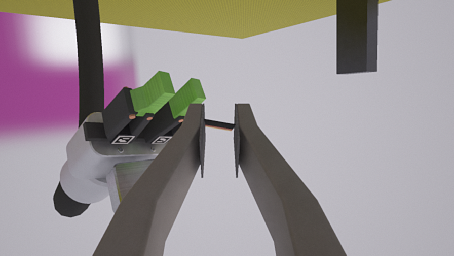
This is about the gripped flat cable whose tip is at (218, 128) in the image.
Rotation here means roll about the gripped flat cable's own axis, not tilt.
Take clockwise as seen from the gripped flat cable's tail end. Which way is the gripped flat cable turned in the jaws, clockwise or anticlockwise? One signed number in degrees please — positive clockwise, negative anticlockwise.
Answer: 10

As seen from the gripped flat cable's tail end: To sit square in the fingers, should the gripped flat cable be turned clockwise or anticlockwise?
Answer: anticlockwise
